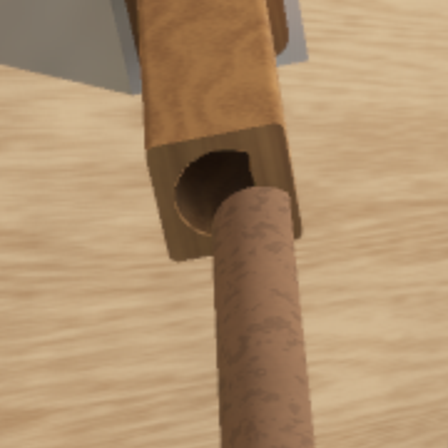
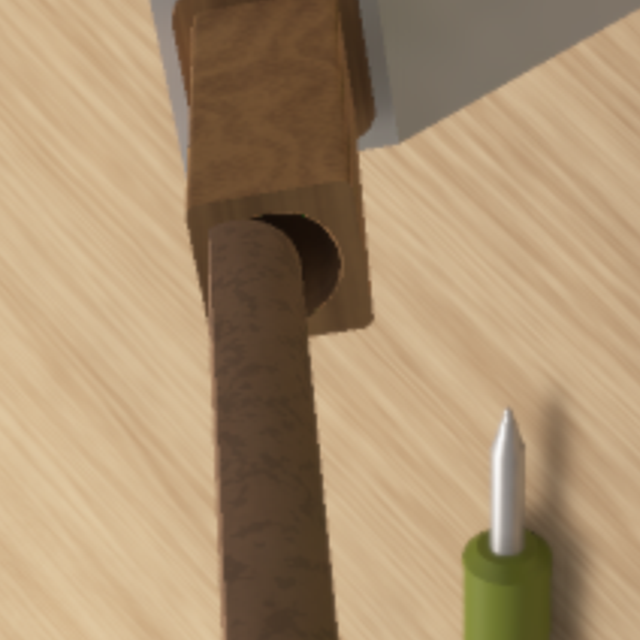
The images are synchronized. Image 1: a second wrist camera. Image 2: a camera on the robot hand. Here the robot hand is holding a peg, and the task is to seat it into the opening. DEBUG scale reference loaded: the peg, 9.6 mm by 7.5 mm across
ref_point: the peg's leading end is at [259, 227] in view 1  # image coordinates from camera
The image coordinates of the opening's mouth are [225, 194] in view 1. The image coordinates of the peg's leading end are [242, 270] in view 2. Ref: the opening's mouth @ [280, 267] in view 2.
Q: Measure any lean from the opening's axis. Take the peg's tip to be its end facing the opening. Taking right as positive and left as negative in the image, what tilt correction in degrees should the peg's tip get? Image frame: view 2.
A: 1.7°
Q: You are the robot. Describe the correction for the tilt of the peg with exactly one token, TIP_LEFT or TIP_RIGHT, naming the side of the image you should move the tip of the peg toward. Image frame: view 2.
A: TIP_RIGHT
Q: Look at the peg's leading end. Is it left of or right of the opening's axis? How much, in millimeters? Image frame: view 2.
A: 3.2 mm left
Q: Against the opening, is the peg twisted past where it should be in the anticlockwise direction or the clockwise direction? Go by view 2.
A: clockwise
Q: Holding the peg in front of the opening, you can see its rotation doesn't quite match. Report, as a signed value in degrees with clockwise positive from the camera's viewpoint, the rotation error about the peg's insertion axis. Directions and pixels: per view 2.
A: +10.7 degrees
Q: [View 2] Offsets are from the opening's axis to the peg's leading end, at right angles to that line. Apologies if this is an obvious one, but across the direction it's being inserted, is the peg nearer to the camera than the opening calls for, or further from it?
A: nearer
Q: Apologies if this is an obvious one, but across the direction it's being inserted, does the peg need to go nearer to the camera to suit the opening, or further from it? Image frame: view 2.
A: further
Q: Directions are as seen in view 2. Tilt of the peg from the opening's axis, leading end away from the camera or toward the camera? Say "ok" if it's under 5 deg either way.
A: ok
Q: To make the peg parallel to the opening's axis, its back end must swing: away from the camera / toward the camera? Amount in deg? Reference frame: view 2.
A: 2.7 deg toward
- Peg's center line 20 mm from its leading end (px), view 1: [268, 341]
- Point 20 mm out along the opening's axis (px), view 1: [237, 312]
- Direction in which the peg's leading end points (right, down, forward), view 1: [0.01, -0.62, 0.78]
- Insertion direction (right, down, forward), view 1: [-0.02, -0.66, 0.75]
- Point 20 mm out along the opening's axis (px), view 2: [284, 391]
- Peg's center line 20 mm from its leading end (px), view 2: [250, 407]
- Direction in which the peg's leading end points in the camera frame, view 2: [0.01, -0.62, 0.78]
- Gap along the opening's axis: 3.6 mm
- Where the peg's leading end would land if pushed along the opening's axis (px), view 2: [241, 249]
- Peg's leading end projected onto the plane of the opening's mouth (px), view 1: [257, 207]
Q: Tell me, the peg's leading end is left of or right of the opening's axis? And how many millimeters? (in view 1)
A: 3.0 mm right
